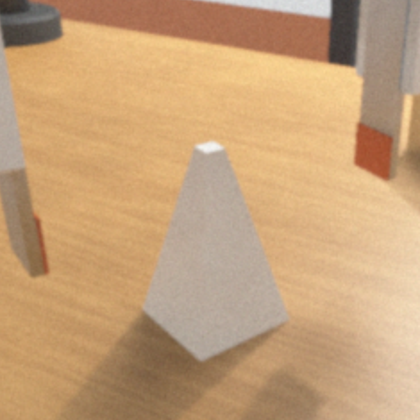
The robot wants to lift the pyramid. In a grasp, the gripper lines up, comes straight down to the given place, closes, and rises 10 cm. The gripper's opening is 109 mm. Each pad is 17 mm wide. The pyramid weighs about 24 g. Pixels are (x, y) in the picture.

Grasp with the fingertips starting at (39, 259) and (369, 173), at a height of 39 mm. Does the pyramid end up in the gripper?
Yes
